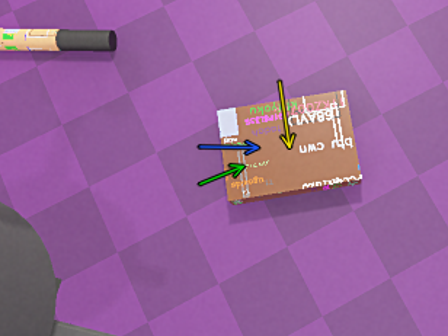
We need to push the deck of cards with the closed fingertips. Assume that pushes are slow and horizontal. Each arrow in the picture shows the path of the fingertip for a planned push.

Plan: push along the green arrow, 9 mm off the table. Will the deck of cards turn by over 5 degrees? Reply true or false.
false
